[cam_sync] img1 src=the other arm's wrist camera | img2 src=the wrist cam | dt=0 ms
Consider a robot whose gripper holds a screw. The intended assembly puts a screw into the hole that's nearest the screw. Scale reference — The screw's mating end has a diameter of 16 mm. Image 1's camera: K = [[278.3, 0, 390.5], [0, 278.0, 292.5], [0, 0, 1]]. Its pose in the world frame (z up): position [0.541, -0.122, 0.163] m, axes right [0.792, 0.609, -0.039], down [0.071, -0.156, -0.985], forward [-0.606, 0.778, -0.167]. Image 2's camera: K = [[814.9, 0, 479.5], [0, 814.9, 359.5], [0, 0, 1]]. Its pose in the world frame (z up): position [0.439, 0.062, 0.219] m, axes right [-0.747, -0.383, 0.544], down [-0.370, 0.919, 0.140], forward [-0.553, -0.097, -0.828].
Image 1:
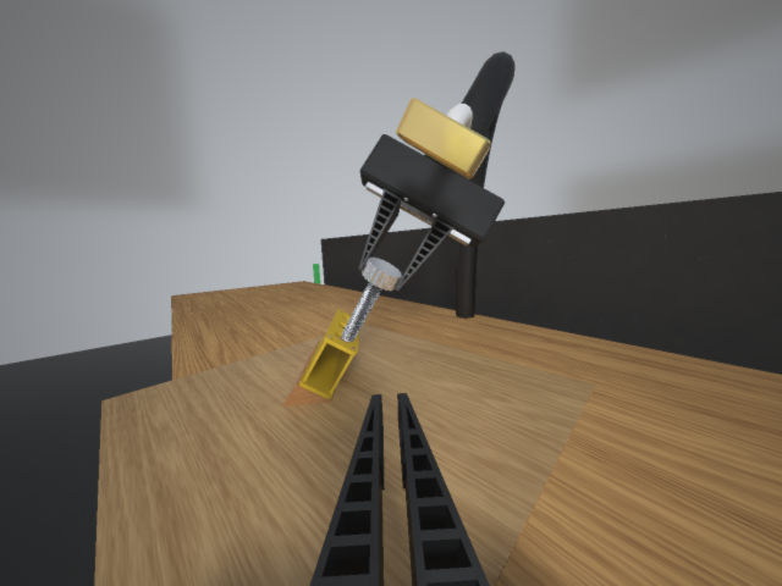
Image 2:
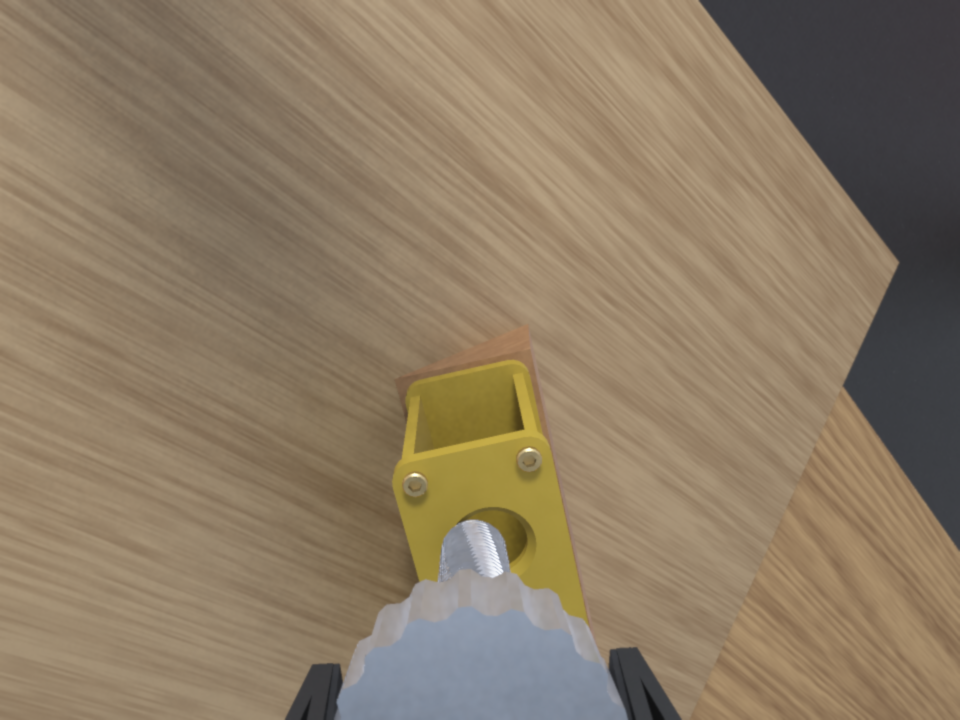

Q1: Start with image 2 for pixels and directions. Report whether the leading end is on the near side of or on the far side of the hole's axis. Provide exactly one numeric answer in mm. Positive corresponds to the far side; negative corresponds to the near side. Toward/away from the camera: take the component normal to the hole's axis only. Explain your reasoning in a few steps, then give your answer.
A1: Image 2: leading end at (473, 550), hole at (492, 546)
Image 1: leading end at (347, 337), hole at (343, 337)
Let g be the gap along the axis, d the offset away from image 2's camera, and s the offset to the right in image 2
s ≈ -4.7 mm
In image 2 it looks 0.7 mm out along the axis: 0.51 g + 0.86 d + 0.02 s = 0.7
In image 1 it looks 1.7 mm out along the axis: 0.95 g + 0.31 d + 0.03 s = 1.7
Solving: g = 2.0 mm, d = -0.3 mm
Final answer: -0.3
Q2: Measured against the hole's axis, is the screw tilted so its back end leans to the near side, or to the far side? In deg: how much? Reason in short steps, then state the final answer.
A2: If it were straight, the screw would be seen about 31° from end-on
It's seen about 15° from end-on
Its back end leans 31 - 15 = 16° to the near side, so its leading end points to the far side
Final answer: 16 deg to the near side
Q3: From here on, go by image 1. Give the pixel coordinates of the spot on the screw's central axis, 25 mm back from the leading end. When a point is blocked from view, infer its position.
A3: (356, 320)
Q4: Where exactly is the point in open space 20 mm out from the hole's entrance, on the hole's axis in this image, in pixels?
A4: (351, 322)
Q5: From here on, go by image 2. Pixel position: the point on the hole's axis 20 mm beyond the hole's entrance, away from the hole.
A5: (496, 593)
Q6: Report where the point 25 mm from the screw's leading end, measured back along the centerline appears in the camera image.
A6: (474, 582)
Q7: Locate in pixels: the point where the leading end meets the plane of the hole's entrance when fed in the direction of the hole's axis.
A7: (473, 546)
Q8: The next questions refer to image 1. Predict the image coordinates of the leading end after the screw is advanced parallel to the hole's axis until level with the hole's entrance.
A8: (346, 339)
